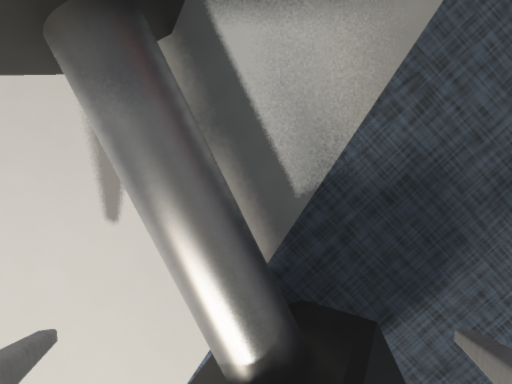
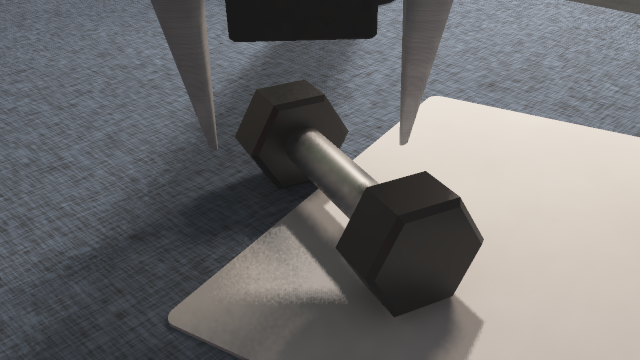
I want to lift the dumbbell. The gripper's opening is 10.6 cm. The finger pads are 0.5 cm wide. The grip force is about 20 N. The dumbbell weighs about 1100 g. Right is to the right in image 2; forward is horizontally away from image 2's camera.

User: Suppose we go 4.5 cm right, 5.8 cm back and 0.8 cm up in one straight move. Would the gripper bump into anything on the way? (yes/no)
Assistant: no
